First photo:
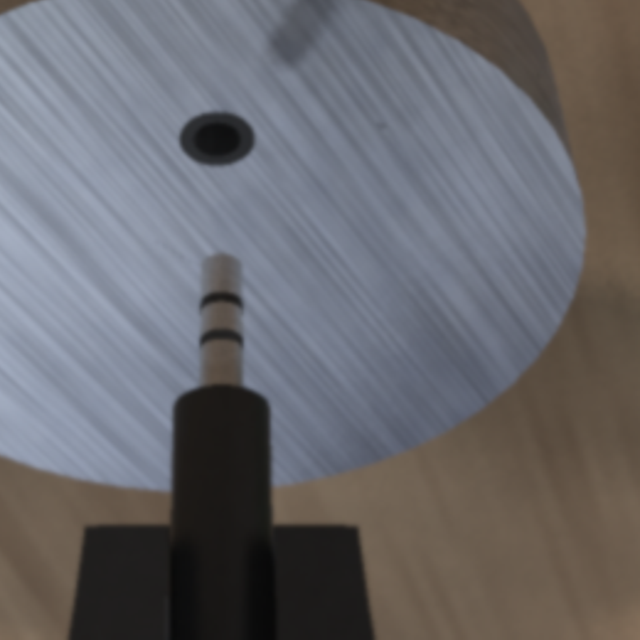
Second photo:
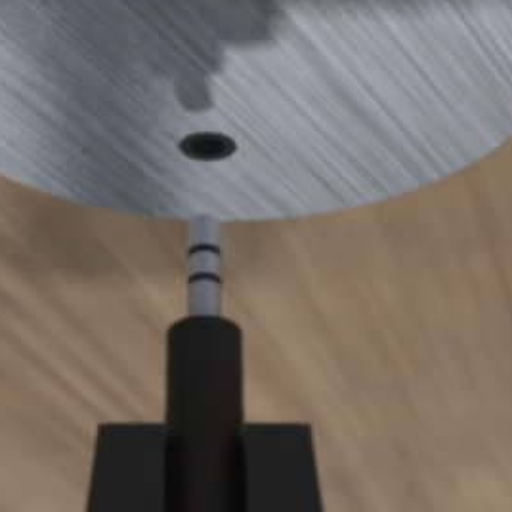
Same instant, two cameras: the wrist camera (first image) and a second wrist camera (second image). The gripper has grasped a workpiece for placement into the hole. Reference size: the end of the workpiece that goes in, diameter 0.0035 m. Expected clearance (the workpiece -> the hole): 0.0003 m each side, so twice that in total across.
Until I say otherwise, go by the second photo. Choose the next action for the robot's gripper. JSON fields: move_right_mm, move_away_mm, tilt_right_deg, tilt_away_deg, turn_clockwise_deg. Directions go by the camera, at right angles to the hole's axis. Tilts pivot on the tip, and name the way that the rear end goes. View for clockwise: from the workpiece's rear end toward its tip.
{"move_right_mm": 0.3, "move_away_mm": 3.3, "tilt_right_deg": -1, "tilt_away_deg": 7, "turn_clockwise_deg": 0}
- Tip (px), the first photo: (221, 260)
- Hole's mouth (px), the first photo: (217, 139)
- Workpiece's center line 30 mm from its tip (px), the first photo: (221, 605)
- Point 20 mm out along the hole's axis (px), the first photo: (219, 318)
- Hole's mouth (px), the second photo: (207, 146)
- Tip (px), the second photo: (204, 219)
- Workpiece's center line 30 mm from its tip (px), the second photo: (204, 486)
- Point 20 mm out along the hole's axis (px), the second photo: (205, 308)
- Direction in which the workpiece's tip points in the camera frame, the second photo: [0.00, -0.75, 0.66]
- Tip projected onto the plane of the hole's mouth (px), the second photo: (205, 131)
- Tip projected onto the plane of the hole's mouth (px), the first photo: (220, 166)
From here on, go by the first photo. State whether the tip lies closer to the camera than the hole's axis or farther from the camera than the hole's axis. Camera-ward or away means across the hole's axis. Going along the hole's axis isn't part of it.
Farther
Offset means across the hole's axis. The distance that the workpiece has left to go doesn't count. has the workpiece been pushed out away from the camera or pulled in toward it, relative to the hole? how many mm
pushed out away from the camera, 3 mm
